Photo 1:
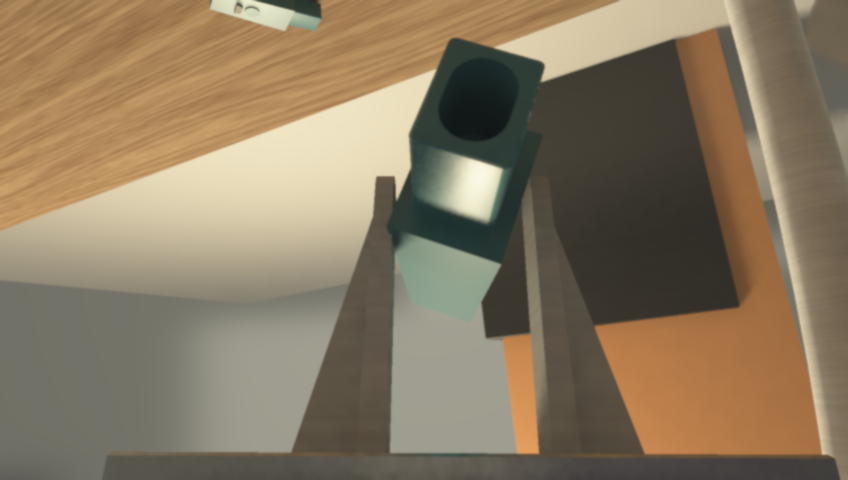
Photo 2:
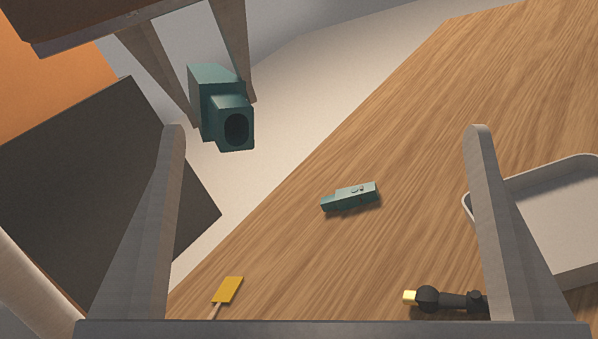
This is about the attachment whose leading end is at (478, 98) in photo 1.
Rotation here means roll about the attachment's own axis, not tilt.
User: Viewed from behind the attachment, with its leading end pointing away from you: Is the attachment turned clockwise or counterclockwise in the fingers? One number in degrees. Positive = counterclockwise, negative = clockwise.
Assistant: 20

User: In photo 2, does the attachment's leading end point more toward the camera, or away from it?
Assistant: toward

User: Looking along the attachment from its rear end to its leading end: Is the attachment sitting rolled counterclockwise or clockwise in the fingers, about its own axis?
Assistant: counterclockwise

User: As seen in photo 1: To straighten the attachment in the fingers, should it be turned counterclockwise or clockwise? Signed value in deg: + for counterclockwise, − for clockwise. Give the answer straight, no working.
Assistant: 20
